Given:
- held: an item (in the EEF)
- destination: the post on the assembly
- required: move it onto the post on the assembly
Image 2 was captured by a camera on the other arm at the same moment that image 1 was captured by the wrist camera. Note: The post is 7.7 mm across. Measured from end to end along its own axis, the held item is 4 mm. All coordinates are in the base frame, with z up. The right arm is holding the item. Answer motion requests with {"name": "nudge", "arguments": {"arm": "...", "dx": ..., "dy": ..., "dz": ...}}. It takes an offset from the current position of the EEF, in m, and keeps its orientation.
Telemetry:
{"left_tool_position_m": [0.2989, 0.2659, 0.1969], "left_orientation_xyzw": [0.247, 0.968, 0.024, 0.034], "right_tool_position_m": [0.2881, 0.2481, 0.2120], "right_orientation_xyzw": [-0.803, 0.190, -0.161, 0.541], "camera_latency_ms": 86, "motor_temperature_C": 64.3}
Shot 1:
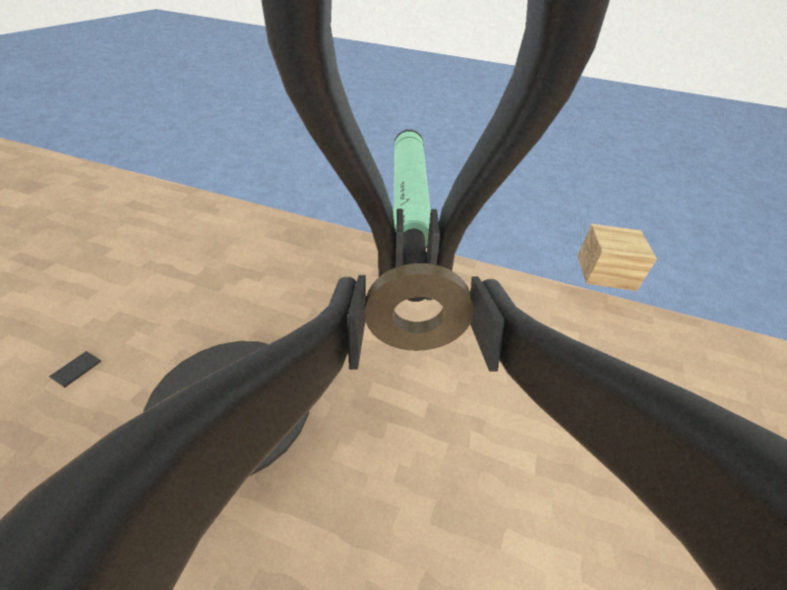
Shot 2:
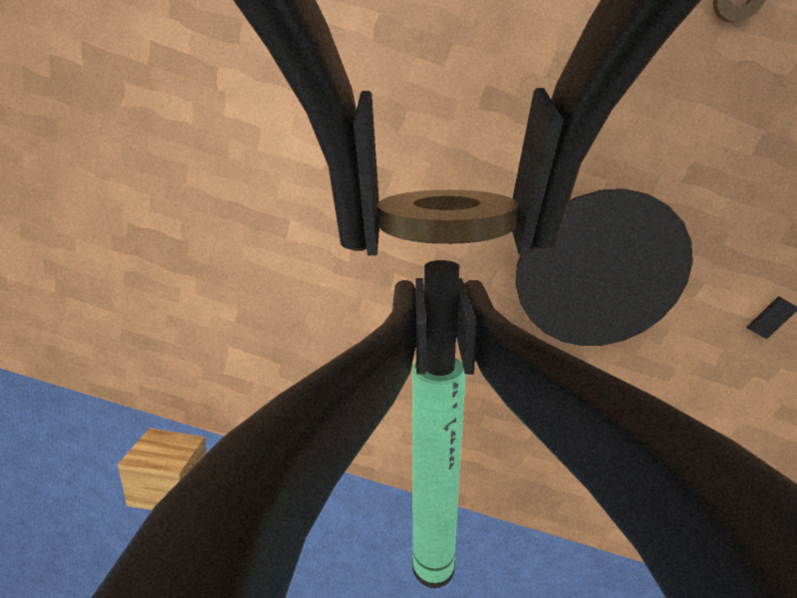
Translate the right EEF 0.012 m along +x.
{"name": "nudge", "arguments": {"arm": "right", "dx": 0.0120, "dy": 0.0000, "dz": 0.0000}}
